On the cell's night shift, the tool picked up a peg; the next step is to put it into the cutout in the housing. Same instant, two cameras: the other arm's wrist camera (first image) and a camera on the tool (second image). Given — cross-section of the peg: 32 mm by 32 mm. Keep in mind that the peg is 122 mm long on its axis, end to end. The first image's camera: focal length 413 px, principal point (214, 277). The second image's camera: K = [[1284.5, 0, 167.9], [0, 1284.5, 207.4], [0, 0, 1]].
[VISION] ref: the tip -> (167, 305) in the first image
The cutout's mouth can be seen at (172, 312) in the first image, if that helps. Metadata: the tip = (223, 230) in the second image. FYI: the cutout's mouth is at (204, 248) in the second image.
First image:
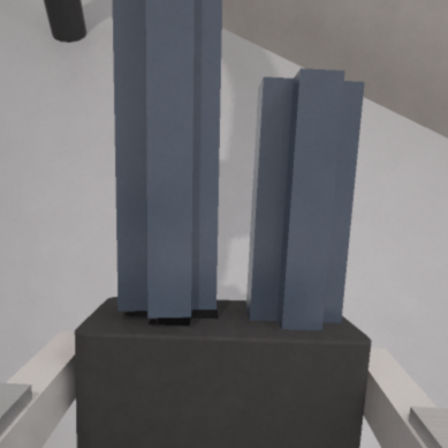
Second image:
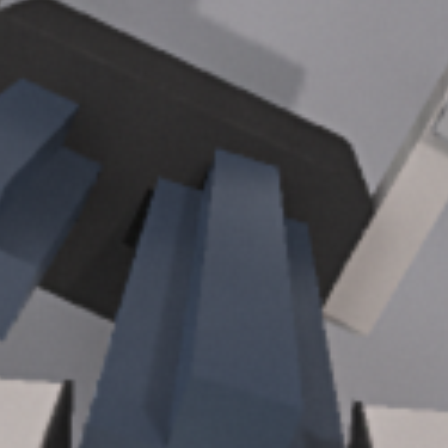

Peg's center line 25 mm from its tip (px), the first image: (167, 231)
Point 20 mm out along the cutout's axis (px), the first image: (174, 256)
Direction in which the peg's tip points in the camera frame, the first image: [-0.02, 0.99, 0.15]
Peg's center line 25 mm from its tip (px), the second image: (220, 265)
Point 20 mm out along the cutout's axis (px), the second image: (200, 274)
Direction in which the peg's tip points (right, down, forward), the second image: [0.06, -0.25, 0.97]
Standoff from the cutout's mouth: 3.9 mm
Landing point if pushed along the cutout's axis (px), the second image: (223, 225)
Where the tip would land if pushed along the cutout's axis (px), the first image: (166, 316)
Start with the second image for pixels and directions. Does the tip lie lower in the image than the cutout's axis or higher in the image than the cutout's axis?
Higher
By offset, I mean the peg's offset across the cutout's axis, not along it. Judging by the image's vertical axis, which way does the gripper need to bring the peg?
Down
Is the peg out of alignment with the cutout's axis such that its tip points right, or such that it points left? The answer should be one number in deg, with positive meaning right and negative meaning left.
-1
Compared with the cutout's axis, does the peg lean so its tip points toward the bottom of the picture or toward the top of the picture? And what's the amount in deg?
Up, 1°
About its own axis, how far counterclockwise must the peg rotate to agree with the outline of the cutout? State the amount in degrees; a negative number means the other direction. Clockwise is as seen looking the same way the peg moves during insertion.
-8
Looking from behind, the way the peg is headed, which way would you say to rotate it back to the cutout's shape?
Clockwise.
